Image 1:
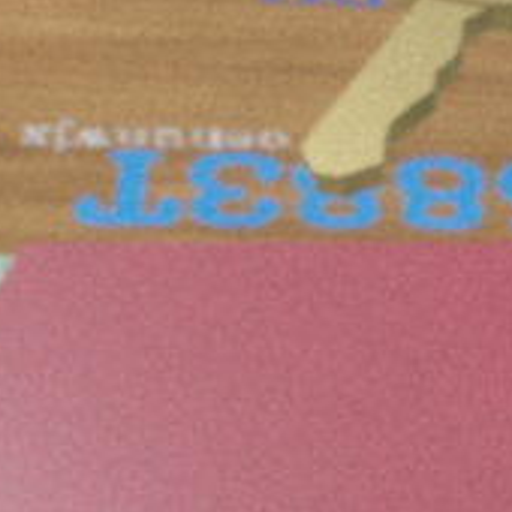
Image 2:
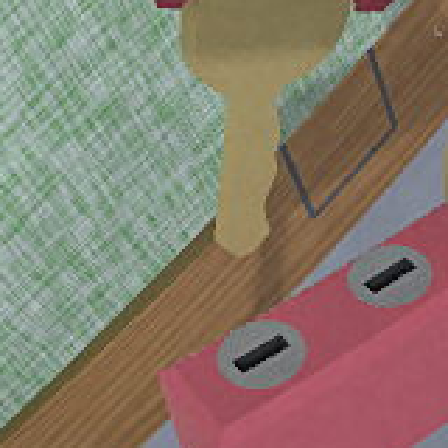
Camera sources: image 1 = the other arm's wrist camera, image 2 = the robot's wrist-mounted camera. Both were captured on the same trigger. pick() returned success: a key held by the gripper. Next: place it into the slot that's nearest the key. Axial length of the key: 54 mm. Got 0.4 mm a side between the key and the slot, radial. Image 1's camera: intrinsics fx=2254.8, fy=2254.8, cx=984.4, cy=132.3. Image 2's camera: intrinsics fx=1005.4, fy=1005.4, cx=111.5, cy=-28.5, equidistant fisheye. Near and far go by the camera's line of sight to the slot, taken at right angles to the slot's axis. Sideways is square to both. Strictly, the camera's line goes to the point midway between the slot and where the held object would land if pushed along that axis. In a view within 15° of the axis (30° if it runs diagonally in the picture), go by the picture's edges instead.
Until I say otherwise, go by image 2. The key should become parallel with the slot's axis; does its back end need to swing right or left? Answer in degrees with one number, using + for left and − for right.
14
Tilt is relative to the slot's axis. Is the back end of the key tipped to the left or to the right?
right
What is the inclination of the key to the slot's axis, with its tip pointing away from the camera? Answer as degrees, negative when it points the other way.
-2
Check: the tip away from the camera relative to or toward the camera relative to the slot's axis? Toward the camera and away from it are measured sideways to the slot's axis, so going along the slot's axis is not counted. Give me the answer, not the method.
Away
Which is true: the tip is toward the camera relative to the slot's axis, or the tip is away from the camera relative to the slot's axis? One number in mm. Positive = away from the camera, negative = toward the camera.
1.0
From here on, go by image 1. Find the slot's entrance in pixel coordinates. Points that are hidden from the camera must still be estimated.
(250, 337)
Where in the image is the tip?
(330, 185)
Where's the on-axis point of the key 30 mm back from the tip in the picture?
(466, 9)
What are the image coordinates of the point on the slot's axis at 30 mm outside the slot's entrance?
(338, 141)
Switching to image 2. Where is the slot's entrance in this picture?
(261, 353)
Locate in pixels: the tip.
(241, 249)
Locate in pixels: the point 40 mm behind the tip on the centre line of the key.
(269, 11)
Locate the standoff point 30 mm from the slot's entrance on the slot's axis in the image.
(234, 224)
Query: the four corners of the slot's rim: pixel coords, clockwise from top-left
(231, 361), (279, 334), (290, 345), (242, 374)
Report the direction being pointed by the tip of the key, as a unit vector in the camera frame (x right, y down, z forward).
[-0.02, 0.90, 0.43]
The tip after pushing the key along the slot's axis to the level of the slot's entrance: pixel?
(262, 349)
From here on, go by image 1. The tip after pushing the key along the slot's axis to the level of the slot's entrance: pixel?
(259, 345)
